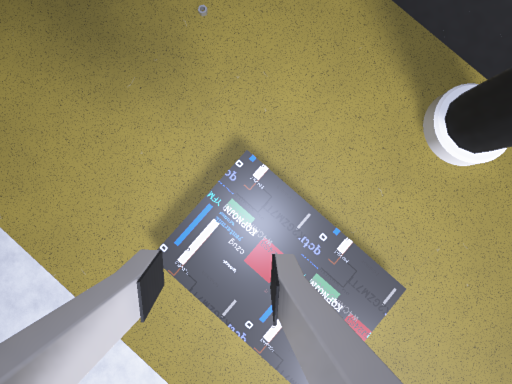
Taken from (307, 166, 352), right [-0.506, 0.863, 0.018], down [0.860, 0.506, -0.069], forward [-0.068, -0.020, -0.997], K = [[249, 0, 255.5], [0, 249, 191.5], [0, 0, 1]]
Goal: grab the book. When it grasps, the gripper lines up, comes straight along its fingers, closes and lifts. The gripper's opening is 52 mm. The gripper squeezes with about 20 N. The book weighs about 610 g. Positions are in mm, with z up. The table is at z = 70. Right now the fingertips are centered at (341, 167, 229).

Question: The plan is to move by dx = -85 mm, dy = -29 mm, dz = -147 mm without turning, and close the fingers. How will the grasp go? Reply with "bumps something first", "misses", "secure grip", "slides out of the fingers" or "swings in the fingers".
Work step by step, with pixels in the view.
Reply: Open fingertips: (229, 153) and (276, 155)
Their height above the table: 12 mm
Way in: clear.
The fingers overlap it by 16 mm from their tips.
They meet a corner or a slope.
That's too steep for friction to hold.
Answer: slides out of the fingers

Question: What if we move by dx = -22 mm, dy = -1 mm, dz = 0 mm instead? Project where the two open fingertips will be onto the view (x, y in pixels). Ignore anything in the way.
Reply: (185, 226) and (291, 229)

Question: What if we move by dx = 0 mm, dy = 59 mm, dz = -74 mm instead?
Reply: (261, 283) and (328, 285)
